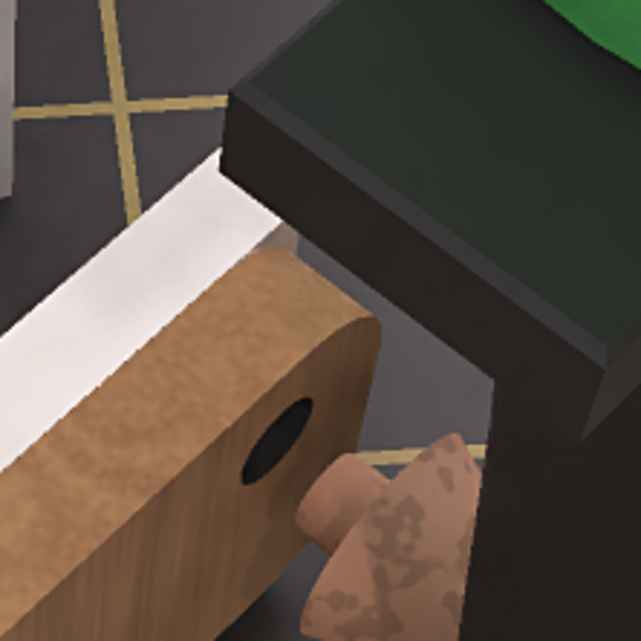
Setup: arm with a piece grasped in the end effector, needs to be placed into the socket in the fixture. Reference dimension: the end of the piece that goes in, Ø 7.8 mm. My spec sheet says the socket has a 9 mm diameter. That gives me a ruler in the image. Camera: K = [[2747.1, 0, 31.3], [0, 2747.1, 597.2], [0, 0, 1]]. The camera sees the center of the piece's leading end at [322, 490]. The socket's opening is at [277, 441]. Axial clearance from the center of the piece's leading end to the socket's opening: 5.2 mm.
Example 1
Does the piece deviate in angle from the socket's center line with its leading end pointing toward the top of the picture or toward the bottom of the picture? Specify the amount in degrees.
down, 0.7°

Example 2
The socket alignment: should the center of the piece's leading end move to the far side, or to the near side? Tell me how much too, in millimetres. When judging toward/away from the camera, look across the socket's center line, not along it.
near side, 1.5 mm
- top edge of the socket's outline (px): [311, 398]
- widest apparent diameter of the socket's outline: 109 px
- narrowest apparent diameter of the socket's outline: 31 px
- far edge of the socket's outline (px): [288, 450]
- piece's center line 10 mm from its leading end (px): [418, 563]
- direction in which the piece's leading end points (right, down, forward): [-0.74, -0.61, 0.29]
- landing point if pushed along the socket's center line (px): [275, 452]
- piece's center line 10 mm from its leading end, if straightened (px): [416, 564]
